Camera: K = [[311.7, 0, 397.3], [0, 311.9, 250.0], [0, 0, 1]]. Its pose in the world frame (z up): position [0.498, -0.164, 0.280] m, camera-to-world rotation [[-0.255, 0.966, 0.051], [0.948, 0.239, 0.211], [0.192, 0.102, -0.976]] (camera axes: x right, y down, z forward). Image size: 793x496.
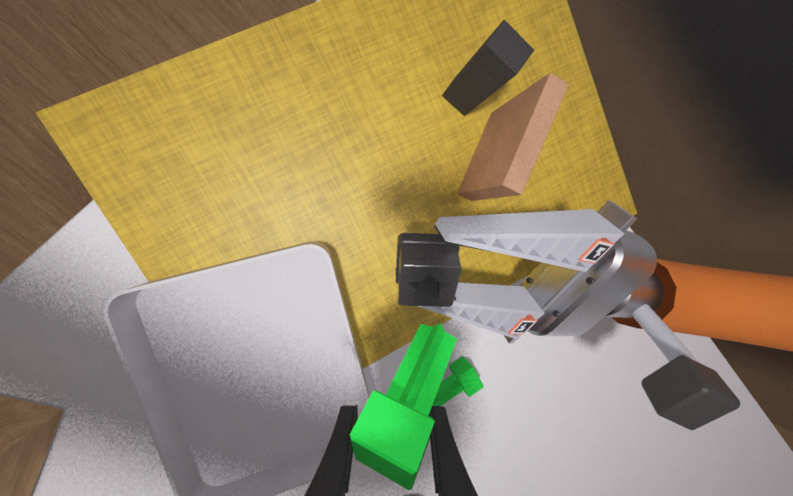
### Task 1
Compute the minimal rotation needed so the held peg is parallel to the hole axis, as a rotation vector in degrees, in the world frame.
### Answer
[-19, -8, 15]
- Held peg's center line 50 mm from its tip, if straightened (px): (451, 458)
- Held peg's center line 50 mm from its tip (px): (390, 443)
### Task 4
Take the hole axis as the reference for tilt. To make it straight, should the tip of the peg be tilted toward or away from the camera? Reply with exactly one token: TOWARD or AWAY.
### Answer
TOWARD
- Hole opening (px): (428, 287)
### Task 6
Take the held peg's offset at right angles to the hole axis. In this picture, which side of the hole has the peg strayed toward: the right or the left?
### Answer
It has strayed toward the right.
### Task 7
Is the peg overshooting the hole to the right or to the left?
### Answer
right
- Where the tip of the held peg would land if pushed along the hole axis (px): (433, 293)
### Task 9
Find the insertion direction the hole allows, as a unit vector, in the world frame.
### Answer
[-0.61, 0.00, -0.79]
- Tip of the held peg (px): (437, 334)
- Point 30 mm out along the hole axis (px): (432, 338)
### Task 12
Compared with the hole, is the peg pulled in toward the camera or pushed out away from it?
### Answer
Pushed out
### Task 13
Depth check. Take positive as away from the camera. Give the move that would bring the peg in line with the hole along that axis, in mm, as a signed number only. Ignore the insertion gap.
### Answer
-5
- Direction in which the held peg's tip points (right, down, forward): [0.43, -0.60, 0.68]
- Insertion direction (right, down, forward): [0.00, -0.67, 0.74]
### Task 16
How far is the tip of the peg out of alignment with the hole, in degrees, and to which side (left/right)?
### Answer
24.8 degrees, right
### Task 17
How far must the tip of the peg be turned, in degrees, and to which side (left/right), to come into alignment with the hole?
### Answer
24.8 degrees, left
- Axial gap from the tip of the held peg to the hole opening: 25 mm
